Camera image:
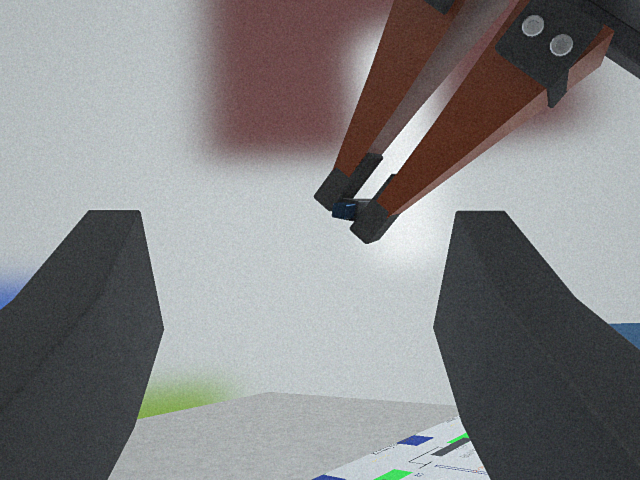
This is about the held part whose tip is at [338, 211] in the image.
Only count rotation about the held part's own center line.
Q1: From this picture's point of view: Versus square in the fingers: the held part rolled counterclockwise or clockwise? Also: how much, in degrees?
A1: Counterclockwise, 30.5°
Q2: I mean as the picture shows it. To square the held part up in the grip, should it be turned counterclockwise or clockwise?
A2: Clockwise
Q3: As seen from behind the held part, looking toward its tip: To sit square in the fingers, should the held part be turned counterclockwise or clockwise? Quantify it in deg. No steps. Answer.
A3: Counterclockwise, 30.5°
